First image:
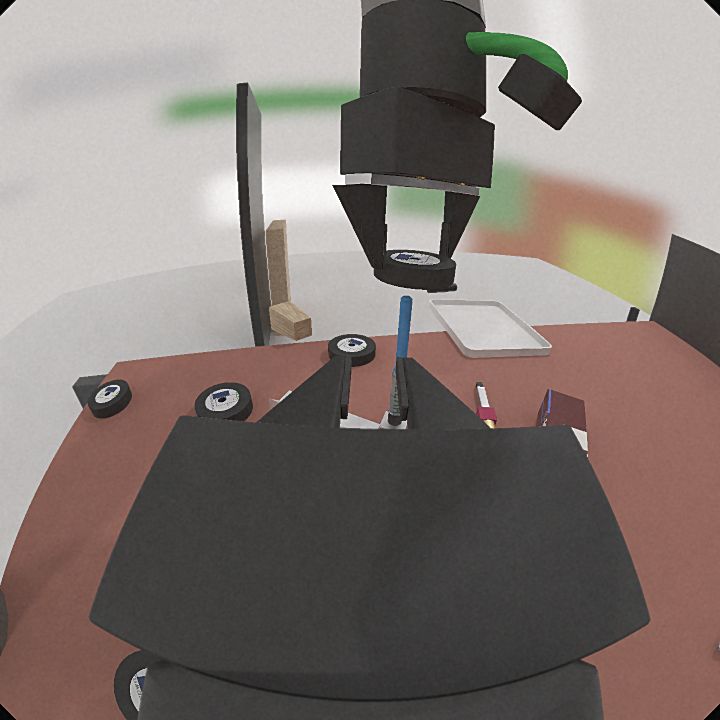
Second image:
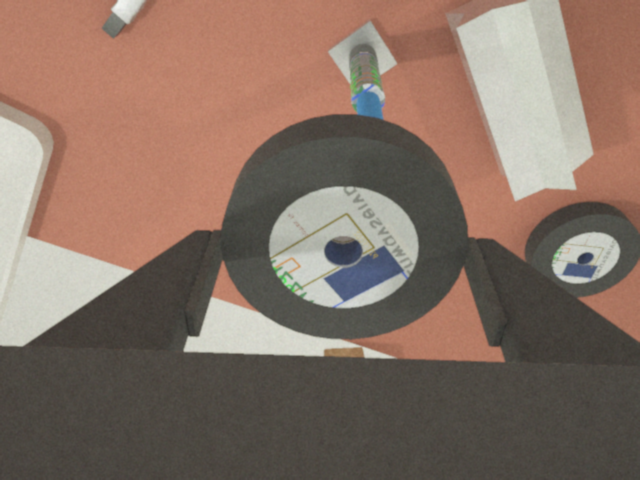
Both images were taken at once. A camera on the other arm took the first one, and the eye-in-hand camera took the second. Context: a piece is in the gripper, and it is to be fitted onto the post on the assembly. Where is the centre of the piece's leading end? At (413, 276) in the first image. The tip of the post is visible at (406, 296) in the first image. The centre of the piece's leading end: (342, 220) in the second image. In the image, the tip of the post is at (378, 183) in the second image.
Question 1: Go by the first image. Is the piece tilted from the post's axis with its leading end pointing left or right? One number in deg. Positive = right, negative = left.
-1

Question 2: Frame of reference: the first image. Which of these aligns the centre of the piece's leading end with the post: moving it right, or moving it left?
Left

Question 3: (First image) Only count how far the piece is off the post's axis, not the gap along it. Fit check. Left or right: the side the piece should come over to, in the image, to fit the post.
Left

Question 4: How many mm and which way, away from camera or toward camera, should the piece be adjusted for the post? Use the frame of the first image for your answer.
9 mm toward the camera.
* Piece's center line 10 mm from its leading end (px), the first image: (415, 261)
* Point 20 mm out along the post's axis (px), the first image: (409, 265)
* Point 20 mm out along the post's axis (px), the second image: (384, 229)
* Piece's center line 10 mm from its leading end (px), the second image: (343, 245)
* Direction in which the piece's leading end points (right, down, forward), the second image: [0.03, -0.57, 0.82]
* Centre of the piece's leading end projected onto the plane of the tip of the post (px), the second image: (342, 196)
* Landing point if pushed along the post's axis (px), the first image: (412, 292)

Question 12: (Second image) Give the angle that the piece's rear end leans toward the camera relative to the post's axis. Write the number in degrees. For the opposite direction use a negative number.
1

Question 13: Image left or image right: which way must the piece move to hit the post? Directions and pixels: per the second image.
Image right

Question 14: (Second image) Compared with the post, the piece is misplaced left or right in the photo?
Left
